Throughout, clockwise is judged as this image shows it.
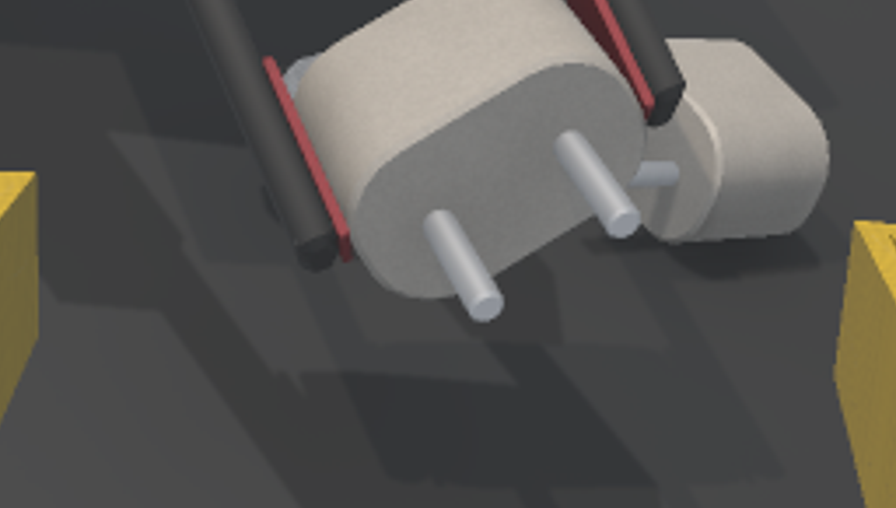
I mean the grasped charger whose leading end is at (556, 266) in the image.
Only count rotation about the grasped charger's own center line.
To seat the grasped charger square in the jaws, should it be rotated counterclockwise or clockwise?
Clockwise

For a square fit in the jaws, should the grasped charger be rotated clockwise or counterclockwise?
Clockwise
